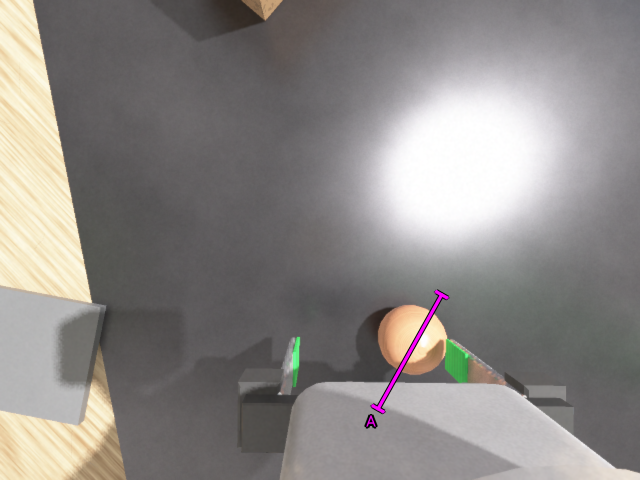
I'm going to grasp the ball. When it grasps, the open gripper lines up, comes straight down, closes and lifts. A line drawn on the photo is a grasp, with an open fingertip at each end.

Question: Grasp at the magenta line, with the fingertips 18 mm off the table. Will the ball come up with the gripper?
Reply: Yes
